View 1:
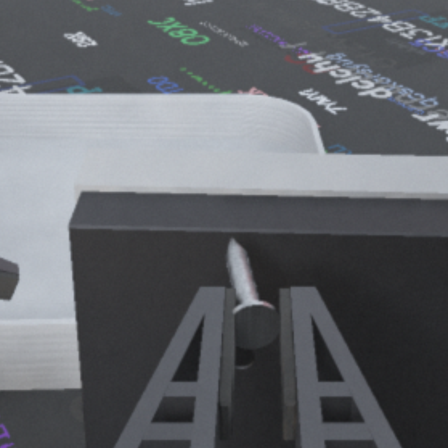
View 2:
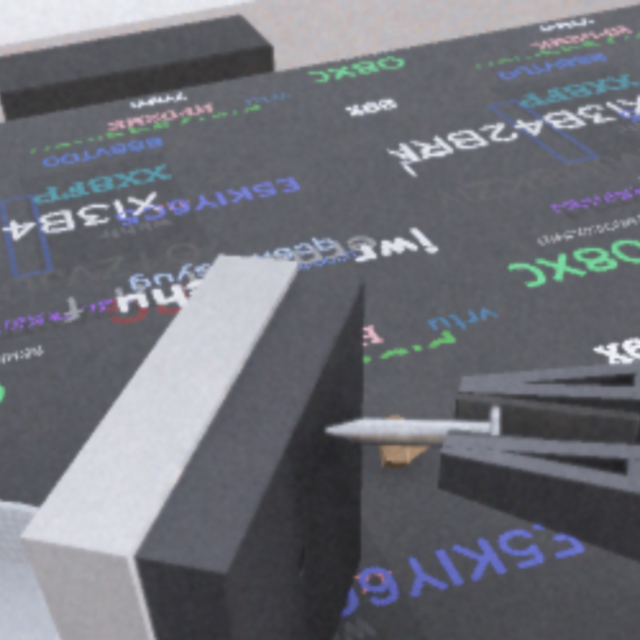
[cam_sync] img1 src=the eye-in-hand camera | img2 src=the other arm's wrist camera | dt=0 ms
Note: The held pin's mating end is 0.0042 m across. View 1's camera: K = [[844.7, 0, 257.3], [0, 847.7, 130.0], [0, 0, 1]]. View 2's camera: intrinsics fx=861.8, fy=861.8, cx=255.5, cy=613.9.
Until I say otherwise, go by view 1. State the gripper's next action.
Swing the held pin's tail end 9° left, pivoting on its leading end. Move the held pin 3 mm right and 34 mm to the far side. Then slide it straight in.
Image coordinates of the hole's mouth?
(241, 357)
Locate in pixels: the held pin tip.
(232, 239)
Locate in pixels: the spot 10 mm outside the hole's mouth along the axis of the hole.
(240, 389)
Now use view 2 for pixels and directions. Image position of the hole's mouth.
(302, 561)
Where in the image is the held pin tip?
(326, 430)
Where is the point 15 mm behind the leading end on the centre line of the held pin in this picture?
(417, 433)
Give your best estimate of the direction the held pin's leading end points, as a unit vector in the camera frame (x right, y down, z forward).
[-0.99, -0.07, 0.16]
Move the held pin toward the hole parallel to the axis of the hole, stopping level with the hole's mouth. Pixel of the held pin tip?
(290, 425)
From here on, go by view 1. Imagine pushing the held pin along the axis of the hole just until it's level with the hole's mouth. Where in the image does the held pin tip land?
(232, 222)
